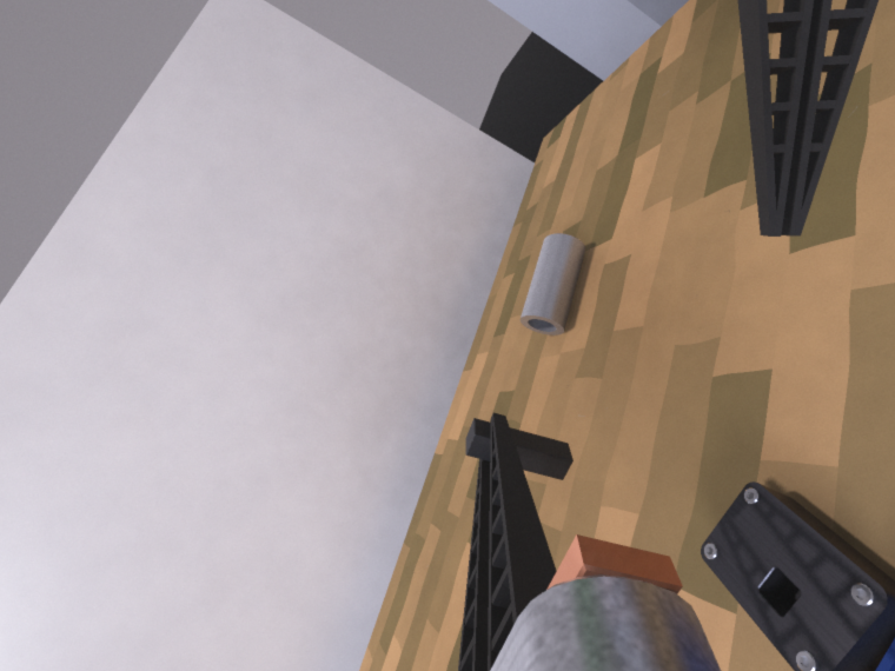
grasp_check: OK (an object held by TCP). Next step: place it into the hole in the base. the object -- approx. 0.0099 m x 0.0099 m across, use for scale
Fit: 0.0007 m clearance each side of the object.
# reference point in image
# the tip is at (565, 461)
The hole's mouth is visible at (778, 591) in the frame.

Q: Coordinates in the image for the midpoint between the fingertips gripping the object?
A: (492, 430)
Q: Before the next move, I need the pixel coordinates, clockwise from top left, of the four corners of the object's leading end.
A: (568, 442), (573, 460), (563, 481), (558, 462)
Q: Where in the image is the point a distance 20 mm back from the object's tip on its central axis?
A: (514, 448)
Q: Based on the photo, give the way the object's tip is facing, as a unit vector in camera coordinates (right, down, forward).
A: [0.95, 0.28, 0.12]
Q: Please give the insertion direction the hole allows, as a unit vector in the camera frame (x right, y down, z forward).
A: [0.87, 0.41, 0.28]
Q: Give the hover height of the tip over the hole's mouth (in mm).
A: 76
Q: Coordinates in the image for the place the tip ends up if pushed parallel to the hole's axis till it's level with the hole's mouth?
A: (713, 520)
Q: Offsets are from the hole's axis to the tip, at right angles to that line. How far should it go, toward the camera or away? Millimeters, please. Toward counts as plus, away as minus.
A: +31 mm
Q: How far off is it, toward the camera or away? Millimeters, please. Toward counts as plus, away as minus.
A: -31 mm
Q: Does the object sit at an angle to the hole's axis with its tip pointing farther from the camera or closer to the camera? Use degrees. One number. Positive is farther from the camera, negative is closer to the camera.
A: -11
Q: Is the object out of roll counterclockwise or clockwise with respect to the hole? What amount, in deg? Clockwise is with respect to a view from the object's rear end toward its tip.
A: 10 degrees clockwise
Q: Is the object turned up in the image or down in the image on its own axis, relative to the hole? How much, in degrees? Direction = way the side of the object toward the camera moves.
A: 10 degrees down
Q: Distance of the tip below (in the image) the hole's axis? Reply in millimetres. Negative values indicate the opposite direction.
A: -16
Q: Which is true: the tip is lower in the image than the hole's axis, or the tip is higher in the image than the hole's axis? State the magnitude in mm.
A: 16 mm higher
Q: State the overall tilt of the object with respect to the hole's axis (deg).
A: 13
